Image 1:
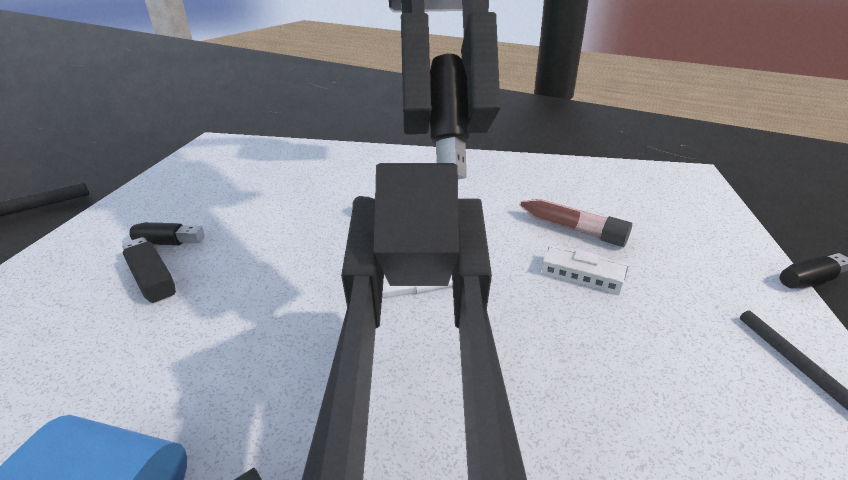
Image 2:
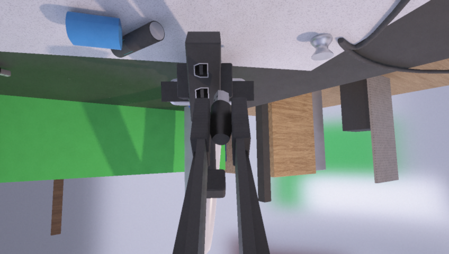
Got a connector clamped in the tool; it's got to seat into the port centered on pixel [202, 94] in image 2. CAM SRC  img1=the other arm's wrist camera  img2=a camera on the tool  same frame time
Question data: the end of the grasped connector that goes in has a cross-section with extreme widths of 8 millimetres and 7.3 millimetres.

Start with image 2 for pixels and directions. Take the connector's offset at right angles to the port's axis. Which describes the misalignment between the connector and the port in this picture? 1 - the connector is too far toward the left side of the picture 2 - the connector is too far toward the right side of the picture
2

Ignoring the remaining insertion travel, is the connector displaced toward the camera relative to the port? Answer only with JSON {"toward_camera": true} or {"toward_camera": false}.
{"toward_camera": true}

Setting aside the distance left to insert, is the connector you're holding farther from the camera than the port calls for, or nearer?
Nearer

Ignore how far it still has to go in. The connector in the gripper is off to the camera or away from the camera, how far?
To the camera, 2 mm.

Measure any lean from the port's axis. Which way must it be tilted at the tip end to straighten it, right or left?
left

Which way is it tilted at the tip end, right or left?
right

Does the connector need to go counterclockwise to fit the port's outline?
Yes

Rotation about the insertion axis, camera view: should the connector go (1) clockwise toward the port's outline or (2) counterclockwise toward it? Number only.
2

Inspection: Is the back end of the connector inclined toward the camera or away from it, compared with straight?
The back end is inclined 9° away from the camera.
